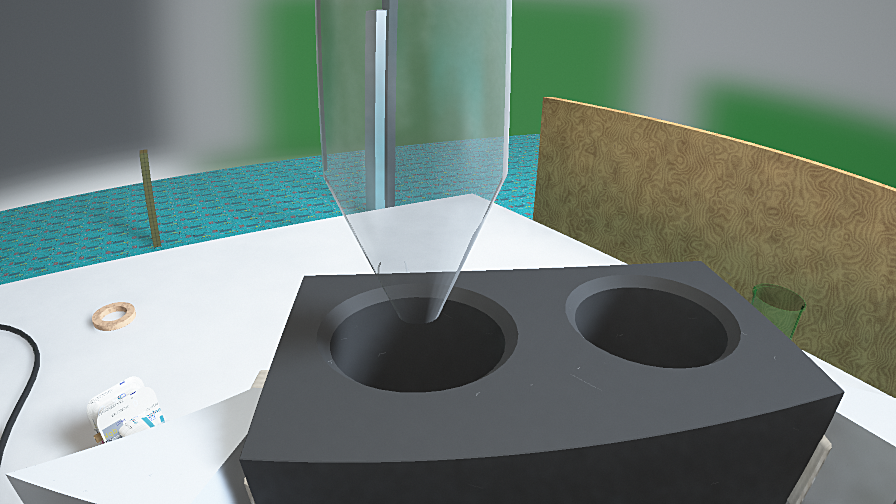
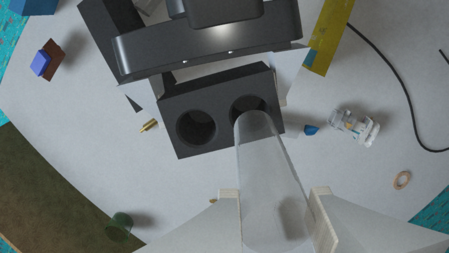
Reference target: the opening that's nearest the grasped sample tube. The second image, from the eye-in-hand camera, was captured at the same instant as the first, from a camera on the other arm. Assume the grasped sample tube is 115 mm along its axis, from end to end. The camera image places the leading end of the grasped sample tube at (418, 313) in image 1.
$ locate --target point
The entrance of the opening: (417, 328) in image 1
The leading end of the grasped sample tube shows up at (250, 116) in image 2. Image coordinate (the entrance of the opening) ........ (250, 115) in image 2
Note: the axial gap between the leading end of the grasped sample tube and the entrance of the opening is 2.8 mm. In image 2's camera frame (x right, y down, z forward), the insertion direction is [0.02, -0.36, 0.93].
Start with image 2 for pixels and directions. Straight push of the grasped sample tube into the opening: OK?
Yes. It's lined up and straight, so guide it straight in.
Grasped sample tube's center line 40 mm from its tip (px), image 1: (413, 61)
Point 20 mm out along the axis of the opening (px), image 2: (253, 124)
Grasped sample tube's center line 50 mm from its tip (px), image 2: (258, 146)
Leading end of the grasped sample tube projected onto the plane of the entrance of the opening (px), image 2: (250, 115)
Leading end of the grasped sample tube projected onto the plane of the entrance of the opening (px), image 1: (419, 327)
